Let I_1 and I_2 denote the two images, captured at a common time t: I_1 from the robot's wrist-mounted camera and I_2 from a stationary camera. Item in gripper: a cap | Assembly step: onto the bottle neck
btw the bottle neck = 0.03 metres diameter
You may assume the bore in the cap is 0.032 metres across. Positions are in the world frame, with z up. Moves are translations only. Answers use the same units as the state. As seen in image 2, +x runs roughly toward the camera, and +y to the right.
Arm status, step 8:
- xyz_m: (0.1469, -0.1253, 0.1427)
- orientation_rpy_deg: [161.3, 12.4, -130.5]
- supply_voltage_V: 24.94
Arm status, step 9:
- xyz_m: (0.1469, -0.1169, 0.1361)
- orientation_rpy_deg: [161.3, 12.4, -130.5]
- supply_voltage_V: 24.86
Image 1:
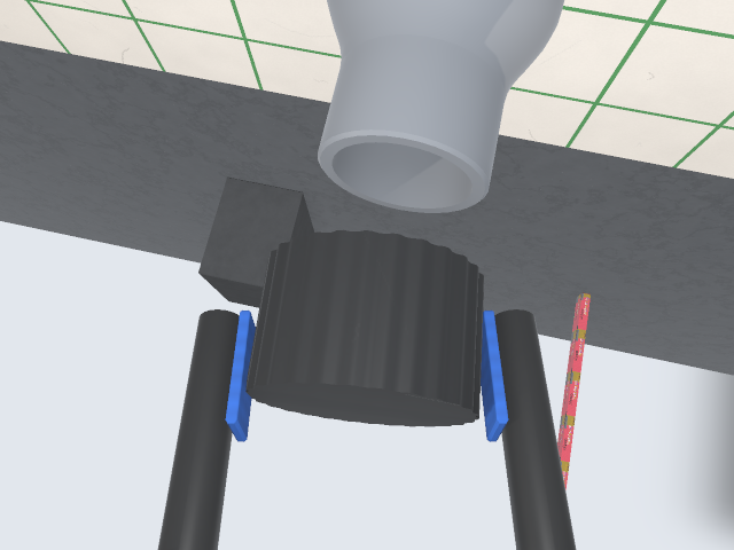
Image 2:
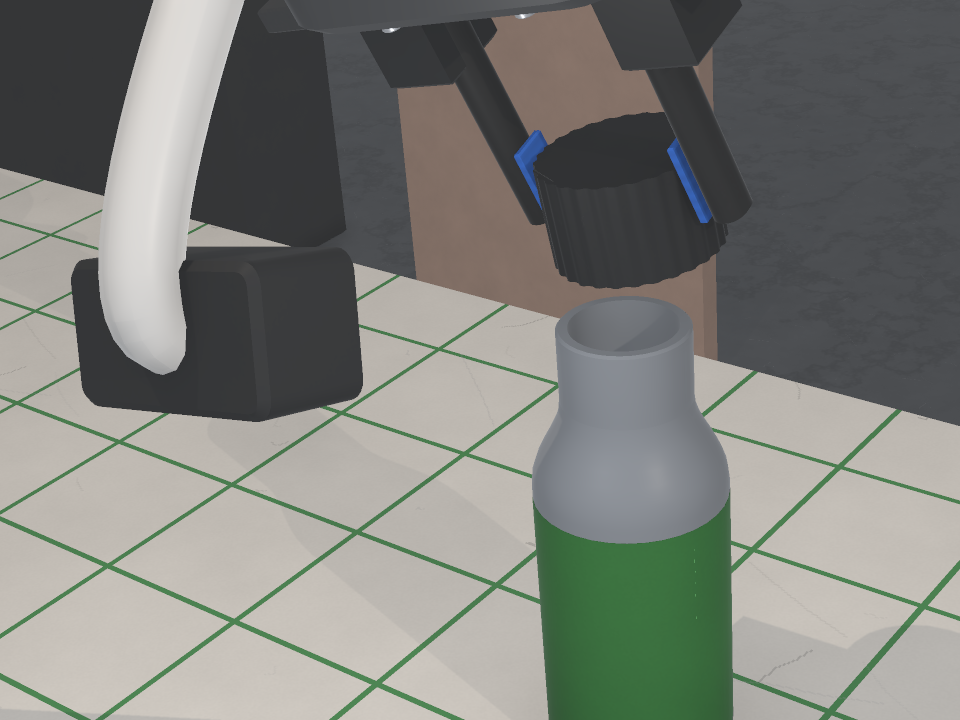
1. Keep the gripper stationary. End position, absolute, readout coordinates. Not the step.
(0.1469, -0.1169, 0.1361)

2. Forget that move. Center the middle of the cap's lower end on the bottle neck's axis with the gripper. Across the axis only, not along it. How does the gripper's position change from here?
(0.0042, -0.0048, 0.0000)

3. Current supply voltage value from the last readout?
24.86 V

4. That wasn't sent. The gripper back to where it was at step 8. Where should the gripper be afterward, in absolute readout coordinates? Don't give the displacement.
(0.1469, -0.1253, 0.1427)
